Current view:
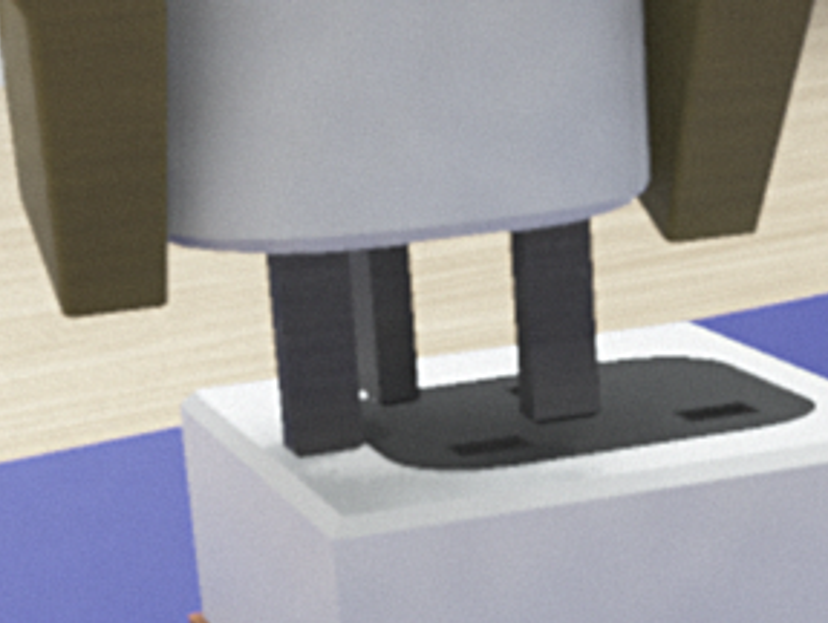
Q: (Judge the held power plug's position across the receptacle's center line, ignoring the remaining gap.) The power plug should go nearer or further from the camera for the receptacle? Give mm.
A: Further, 6.4 mm.
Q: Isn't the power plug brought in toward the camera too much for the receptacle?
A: Yes
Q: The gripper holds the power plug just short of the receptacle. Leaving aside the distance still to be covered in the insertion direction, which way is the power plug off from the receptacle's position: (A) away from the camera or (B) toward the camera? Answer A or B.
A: B
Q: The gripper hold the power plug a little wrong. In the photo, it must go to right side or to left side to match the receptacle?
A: Right side
